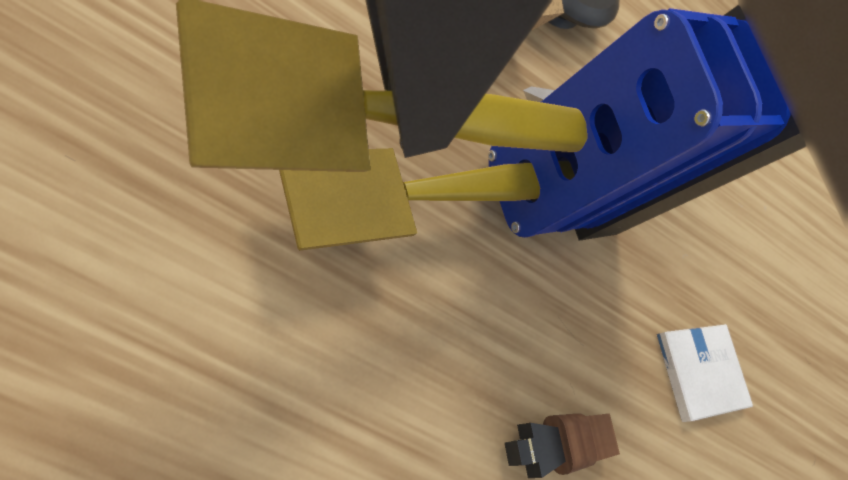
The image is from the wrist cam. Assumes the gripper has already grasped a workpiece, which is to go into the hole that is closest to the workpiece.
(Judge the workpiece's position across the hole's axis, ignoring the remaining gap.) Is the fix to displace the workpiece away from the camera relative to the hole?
No

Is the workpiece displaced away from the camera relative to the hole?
Yes

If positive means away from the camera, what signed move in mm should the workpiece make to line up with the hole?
-5.3 mm

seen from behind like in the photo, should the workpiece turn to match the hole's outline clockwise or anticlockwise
anticlockwise

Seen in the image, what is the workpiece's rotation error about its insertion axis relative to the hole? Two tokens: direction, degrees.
clockwise 16

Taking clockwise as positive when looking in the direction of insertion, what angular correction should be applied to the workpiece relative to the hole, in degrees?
-16°

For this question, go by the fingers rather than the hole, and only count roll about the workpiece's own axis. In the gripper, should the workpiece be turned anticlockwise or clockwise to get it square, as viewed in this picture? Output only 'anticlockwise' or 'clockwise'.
anticlockwise

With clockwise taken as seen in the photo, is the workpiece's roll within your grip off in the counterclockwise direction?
No

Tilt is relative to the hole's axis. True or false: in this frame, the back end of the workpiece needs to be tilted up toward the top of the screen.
False

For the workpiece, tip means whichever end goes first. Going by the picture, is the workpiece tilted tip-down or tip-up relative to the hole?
tip-down

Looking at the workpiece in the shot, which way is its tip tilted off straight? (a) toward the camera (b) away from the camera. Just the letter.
b
